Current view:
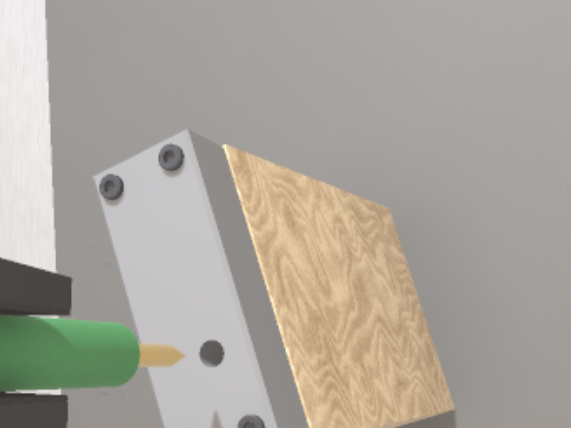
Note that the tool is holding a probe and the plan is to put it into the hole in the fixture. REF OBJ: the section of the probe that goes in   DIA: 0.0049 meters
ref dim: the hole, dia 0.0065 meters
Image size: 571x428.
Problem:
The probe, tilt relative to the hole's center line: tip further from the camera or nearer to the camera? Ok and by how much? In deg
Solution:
Nearer, 1.3°
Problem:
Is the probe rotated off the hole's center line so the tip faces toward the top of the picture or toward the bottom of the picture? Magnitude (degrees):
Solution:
Up, 0.5°
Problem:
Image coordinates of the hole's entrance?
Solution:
(211, 353)
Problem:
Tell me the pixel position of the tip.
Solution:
(184, 356)
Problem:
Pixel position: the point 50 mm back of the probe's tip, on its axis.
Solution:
(40, 353)
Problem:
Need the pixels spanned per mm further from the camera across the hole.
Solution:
3.8
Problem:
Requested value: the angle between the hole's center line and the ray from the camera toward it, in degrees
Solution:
26.5°
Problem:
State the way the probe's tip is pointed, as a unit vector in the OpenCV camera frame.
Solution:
[0.46, -0.01, 0.89]
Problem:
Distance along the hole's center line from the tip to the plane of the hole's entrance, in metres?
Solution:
0.0131 m
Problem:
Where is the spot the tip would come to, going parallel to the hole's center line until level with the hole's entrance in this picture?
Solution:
(210, 356)
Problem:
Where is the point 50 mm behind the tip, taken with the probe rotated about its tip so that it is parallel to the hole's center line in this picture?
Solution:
(45, 351)
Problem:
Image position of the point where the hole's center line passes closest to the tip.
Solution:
(185, 352)
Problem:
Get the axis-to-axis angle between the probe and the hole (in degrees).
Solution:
1.4°
